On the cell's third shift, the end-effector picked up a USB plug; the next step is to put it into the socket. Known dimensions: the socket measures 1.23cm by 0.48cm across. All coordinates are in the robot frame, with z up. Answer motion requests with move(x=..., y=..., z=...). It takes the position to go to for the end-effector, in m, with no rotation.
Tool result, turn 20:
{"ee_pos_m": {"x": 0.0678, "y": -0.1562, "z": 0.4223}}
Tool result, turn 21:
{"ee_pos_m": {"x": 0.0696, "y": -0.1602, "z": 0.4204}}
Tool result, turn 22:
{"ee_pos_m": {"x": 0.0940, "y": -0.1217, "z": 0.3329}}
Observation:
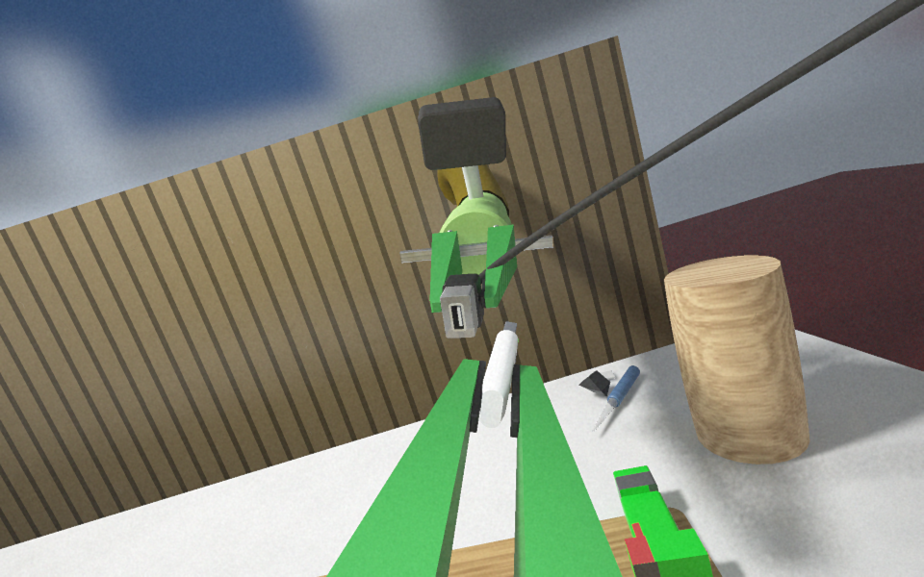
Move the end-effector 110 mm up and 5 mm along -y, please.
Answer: move(x=0.0940, y=-0.1267, z=0.4429)
